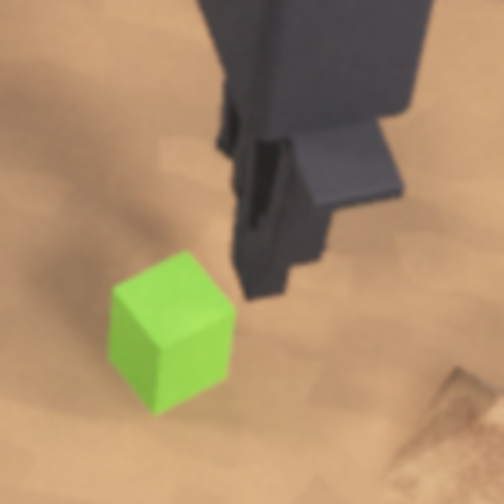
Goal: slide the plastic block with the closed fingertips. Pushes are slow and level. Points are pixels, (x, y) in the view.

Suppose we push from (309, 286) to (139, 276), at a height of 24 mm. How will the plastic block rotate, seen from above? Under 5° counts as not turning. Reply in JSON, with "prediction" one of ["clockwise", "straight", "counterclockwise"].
{"prediction": "counterclockwise"}
